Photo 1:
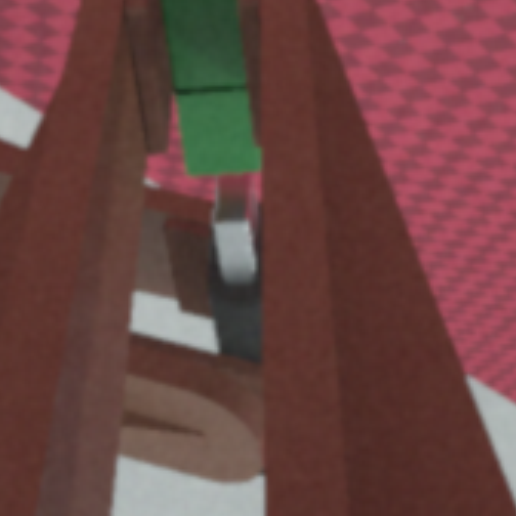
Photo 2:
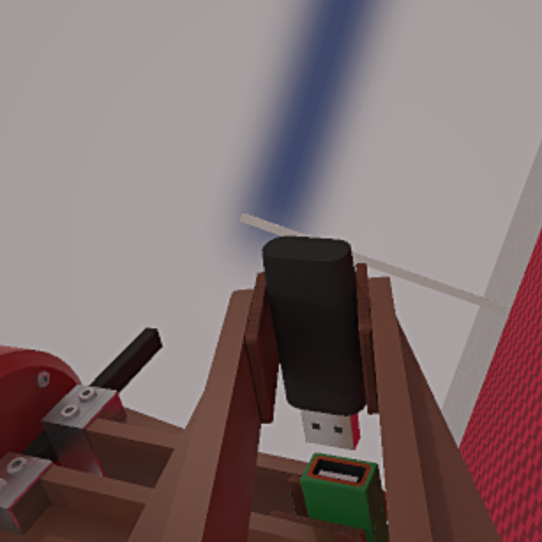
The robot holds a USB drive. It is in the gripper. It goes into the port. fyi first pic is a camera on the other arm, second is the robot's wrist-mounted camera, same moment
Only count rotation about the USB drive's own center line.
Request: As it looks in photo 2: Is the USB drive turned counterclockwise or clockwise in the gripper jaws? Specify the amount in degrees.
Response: Clockwise, 20°
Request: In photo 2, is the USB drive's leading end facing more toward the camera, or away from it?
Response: Away
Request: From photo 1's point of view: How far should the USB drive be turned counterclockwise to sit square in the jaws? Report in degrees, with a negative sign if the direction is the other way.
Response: -20
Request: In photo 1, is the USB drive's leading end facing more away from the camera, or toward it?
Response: Toward
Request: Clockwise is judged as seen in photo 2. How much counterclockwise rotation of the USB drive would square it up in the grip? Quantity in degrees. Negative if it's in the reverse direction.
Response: 20
